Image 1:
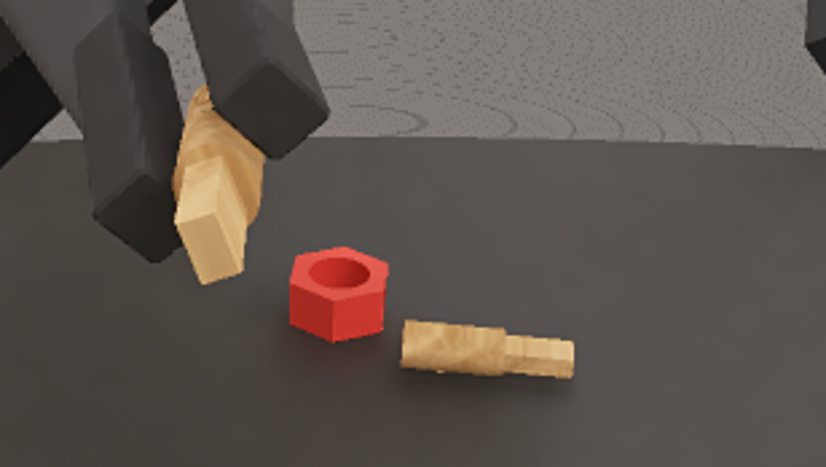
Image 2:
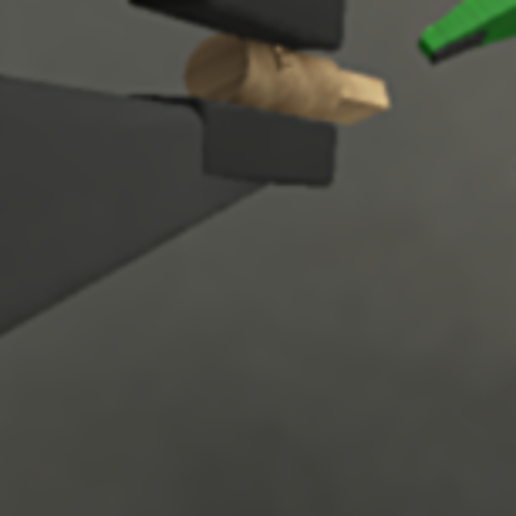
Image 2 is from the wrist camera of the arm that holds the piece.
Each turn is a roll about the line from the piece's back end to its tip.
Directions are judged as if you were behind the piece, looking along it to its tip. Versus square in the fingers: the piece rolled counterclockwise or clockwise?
counterclockwise
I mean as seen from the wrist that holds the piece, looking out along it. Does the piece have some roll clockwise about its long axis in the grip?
no
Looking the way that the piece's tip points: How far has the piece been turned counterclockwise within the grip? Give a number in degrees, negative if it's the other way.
22.8
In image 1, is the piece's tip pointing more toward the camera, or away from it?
toward
